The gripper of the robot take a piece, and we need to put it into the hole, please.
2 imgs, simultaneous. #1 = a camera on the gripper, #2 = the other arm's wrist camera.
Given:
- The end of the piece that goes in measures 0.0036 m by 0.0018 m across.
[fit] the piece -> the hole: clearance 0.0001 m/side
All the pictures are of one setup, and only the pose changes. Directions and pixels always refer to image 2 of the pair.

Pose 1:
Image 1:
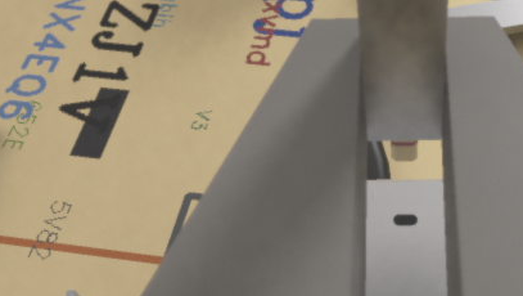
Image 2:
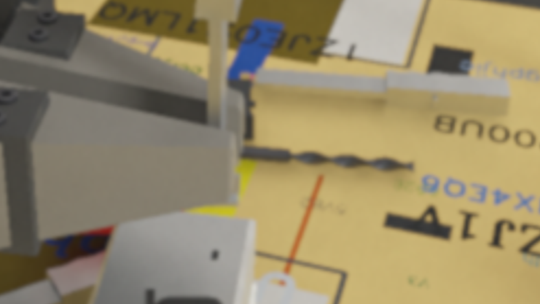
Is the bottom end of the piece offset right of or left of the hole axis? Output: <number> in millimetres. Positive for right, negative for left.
0
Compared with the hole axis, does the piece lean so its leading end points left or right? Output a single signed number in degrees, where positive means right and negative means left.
0
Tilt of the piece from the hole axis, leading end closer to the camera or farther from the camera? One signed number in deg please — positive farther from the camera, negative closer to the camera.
0
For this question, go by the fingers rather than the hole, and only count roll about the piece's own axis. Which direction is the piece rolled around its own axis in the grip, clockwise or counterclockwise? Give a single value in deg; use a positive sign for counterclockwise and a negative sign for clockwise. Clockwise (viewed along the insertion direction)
0
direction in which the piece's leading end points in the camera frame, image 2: [0.00, 0.87, 0.49]

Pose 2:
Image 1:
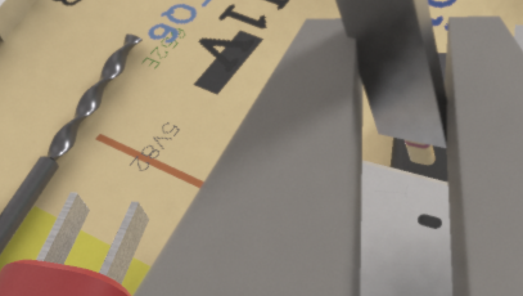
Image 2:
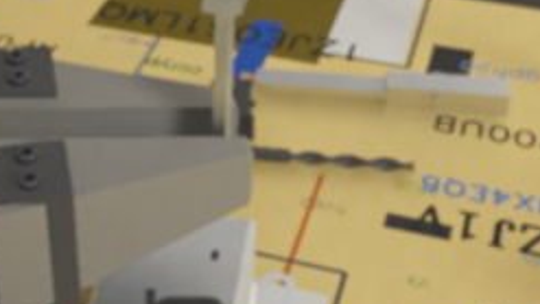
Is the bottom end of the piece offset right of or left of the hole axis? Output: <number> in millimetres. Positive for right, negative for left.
1
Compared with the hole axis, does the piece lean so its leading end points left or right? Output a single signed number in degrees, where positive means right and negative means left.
0
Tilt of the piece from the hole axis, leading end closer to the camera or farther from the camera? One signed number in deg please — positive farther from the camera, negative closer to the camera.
-7
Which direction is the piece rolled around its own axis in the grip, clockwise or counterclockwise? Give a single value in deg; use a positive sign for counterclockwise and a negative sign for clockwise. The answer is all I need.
-22
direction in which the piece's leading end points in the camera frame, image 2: [-0.01, 0.92, 0.38]
